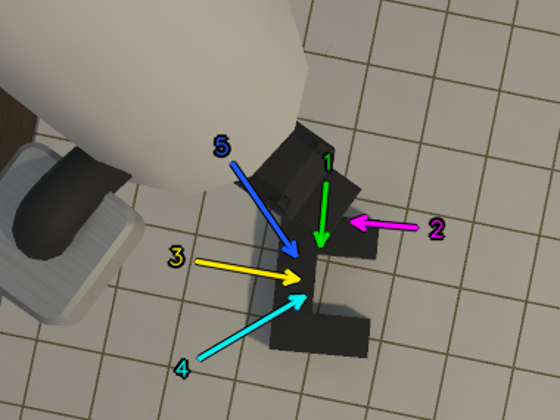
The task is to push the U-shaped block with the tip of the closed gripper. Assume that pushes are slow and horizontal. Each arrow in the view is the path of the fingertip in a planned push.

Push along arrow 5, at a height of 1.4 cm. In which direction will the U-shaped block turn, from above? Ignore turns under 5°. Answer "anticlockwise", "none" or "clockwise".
clockwise
